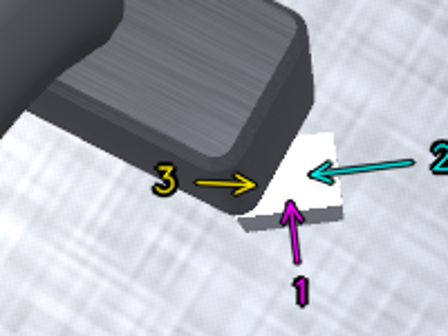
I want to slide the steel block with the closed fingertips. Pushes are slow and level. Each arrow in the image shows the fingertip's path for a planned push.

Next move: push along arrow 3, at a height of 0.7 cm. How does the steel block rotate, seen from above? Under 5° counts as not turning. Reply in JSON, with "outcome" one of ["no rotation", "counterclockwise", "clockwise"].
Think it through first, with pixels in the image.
The push goes from [197, 182] to [253, 185].
In the image, it goes mostly right.
The center of mass is at [287, 184]. Projected to the push's height, it's at [289, 188].
The push's line passes through the center of mass.
Pushing right, through the center of mass, slides it with almost no turn.
Answer: {"outcome": "no rotation"}
